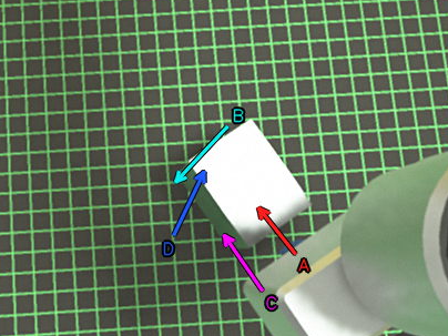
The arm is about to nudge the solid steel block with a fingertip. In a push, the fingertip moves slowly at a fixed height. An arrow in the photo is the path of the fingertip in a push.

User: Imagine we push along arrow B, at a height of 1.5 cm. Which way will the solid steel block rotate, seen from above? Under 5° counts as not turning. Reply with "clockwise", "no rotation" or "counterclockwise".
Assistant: counterclockwise
